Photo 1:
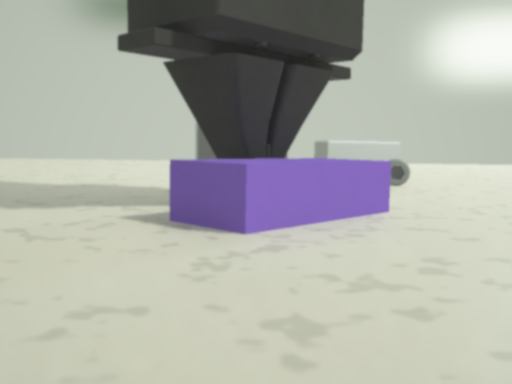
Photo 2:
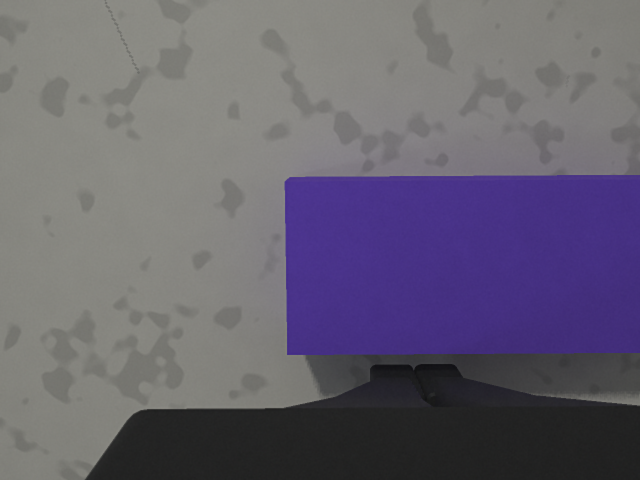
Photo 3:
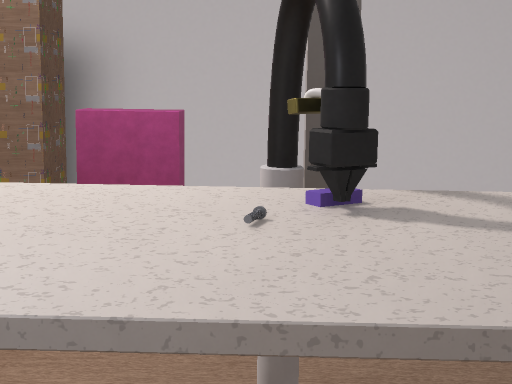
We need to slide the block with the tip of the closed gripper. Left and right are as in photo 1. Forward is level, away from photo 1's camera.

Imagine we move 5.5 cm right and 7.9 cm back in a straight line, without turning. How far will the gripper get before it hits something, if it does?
About 0.6 cm
